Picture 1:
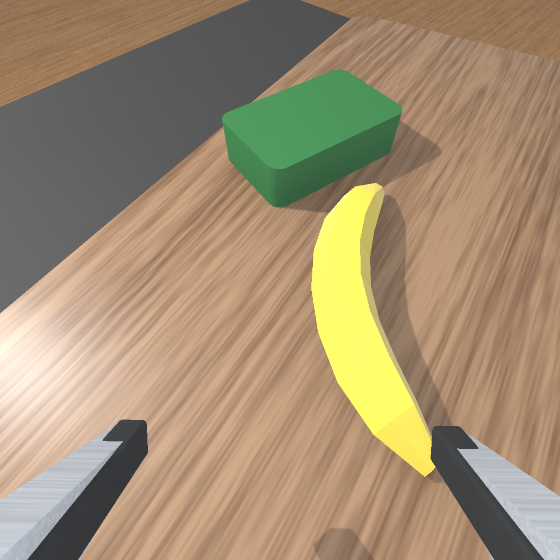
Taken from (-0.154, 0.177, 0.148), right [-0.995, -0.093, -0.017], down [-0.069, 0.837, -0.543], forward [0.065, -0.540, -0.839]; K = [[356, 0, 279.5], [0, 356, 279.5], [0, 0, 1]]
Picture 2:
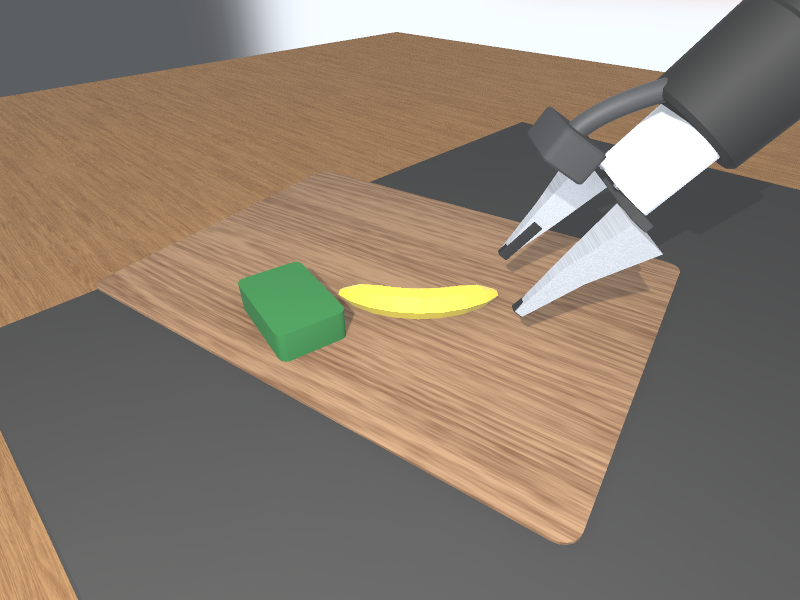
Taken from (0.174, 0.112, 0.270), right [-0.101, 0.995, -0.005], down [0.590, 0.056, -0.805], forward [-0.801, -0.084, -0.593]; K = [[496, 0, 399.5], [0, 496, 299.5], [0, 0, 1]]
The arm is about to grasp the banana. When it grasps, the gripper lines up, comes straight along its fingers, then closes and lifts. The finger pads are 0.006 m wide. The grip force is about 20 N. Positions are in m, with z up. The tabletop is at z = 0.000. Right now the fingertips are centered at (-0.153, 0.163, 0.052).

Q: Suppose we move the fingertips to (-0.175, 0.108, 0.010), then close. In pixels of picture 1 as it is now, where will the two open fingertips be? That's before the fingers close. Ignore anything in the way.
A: (267, 323) and (432, 325)

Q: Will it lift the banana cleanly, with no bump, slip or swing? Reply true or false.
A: true

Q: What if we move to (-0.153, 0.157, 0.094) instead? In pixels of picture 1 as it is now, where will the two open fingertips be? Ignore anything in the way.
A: (73, 355) and (515, 362)

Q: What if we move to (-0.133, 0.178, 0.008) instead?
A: (118, 502) and (328, 507)

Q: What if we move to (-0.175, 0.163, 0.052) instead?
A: (234, 445) and (523, 451)

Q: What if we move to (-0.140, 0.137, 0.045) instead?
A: (139, 348) and (367, 351)

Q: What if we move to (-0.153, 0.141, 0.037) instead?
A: (184, 370) and (404, 374)
